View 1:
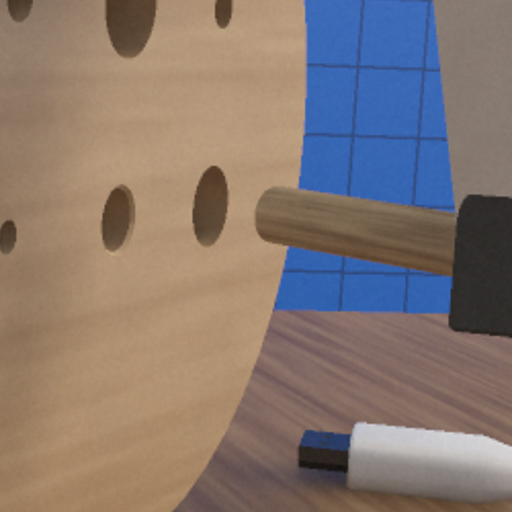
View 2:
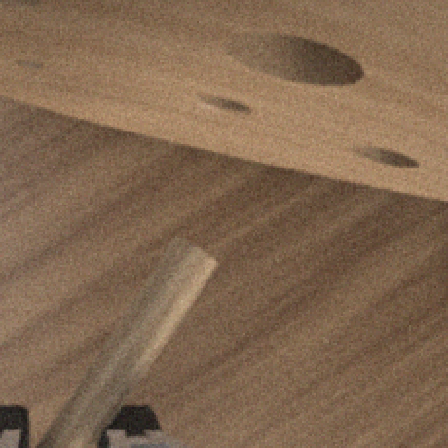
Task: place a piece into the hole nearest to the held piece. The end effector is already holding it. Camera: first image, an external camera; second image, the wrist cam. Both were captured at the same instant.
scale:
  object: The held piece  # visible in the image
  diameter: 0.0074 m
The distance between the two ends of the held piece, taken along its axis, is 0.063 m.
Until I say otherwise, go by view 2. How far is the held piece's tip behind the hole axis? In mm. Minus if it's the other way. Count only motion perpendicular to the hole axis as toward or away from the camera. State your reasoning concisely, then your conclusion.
View 2: leading end at (197, 249), hole at (221, 105)
View 1: leading end at (275, 214), hole at (118, 220)
Let g be the gap along the axis, d the offset away from view 2's camera, and s the offset to the right in view 2
s ≈ 0.7 mm
In view 2 it looks 21.1 mm out along the axis: 0.97 g + 0.23 d = 21.1
In view 1 it looks -3.1 mm across the axis (down is positive): 0.94 d - 0.35 s = -3.1
Solving: g = 22.5 mm, d = -3.0 mm
Answer: -3.0
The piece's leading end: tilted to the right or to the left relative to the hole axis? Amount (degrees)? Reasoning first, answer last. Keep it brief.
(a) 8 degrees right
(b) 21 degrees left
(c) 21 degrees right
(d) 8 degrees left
Leading end at (197, 249)
30 mm back along its center line: (86, 415)
If it were straight, that would be at (152, 439)
The difference has a component of 68.9 px to the left
At about 6.46 px/mm, that's 68.9 / 6.46 = 10.7 mm
Its rear end leans asin(10.7 / 30) = 21° that way, so its leading end points to the right
Answer: c
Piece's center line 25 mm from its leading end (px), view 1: (430, 240)
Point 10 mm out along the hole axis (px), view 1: (186, 228)
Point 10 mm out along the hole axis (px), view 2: (209, 168)
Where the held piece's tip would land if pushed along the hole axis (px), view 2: (226, 102)
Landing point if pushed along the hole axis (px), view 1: (119, 197)
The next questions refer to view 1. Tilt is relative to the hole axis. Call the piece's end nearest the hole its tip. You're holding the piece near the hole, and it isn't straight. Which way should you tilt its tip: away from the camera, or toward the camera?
toward
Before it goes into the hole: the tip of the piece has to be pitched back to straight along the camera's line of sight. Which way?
Toward the lens
